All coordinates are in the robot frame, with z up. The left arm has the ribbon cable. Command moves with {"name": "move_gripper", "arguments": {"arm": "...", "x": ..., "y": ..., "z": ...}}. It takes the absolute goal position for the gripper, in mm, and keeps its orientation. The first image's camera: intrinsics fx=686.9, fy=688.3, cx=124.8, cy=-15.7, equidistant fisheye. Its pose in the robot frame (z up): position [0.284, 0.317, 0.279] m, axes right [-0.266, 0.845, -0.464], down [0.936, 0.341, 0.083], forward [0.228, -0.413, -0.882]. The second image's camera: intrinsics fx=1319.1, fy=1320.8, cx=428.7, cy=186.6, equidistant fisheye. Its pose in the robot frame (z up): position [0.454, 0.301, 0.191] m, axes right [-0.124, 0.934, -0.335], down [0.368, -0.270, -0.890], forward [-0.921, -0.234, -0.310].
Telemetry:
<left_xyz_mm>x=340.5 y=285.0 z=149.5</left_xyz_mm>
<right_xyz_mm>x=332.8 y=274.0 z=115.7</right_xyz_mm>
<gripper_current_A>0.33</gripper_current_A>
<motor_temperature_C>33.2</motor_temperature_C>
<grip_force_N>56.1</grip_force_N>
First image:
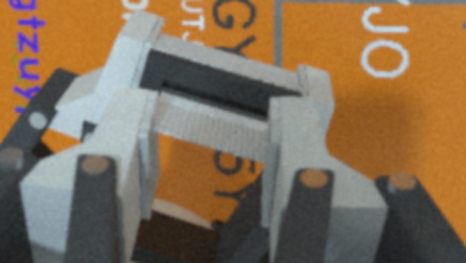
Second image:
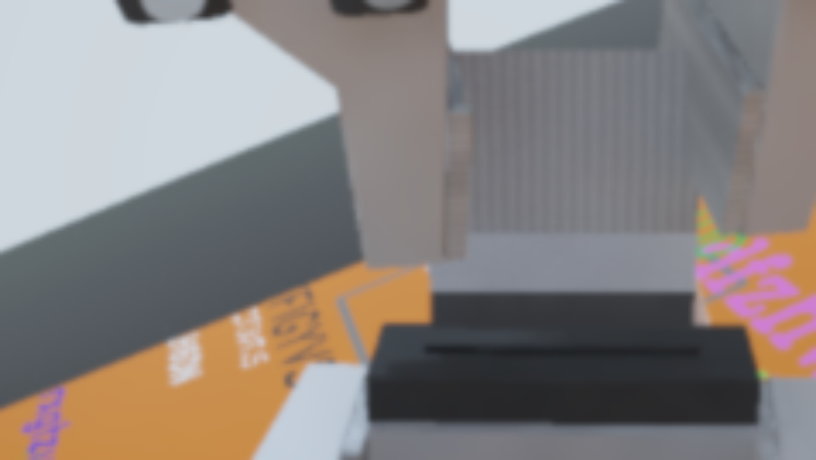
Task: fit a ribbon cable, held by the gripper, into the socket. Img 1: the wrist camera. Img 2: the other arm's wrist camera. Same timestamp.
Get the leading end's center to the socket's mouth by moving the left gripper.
{"name": "move_gripper", "arguments": {"arm": "left", "x": 340.5, "y": 284.4, "z": 147.2}}

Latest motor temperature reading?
33.2 C

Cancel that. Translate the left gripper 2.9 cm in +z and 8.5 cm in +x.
{"name": "move_gripper", "arguments": {"arm": "left", "x": 425.5, "y": 285.0, "z": 178.5}}
